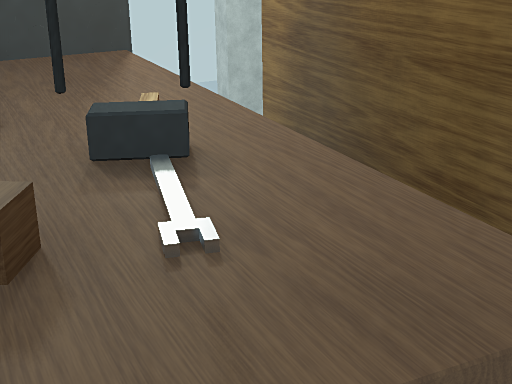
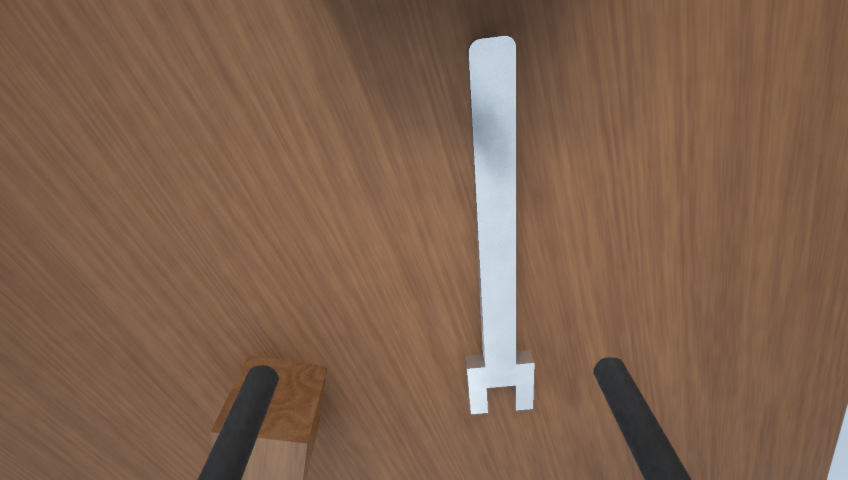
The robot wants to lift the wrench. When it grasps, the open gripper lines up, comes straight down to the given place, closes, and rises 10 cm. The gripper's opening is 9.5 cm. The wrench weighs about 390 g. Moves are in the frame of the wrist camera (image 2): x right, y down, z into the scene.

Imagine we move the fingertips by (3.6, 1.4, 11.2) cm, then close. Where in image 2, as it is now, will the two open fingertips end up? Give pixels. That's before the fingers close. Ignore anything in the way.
(411, 332) and (573, 328)

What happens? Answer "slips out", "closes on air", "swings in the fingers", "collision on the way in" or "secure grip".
secure grip
